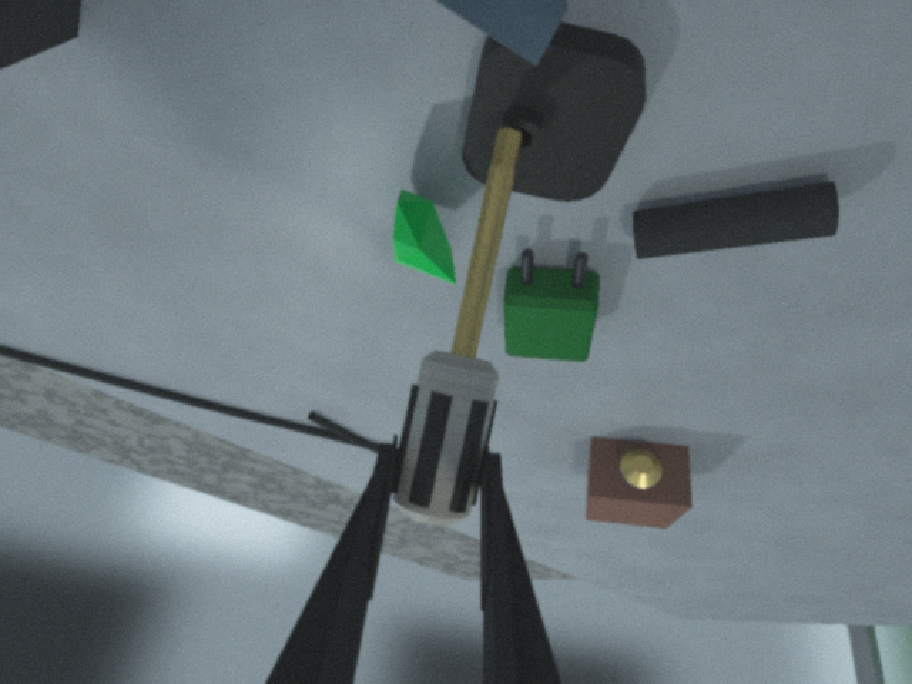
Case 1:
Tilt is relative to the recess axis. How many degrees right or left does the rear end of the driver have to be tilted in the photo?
4° right.
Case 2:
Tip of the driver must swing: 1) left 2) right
1
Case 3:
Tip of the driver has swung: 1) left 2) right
2
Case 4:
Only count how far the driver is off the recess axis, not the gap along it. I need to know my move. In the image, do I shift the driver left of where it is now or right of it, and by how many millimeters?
Right of it, 3 mm
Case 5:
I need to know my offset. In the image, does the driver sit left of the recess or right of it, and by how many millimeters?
Left of it, 3 mm
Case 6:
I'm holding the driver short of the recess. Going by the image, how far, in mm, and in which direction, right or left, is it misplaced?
3 mm, left
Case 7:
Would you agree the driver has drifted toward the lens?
Yes
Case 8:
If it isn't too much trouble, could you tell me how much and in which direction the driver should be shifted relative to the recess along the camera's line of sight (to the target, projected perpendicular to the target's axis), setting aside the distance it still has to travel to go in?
4 mm away from the camera
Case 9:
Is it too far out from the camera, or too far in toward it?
Too far in toward the camera, 4 mm.
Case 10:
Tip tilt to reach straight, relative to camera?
31° away from the camera.
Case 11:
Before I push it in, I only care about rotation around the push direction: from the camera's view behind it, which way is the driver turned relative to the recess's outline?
Counterclockwise
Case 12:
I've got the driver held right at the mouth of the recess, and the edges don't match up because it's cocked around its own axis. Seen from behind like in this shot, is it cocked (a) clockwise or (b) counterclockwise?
b
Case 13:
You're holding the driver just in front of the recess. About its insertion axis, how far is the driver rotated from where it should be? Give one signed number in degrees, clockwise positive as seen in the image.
-14°
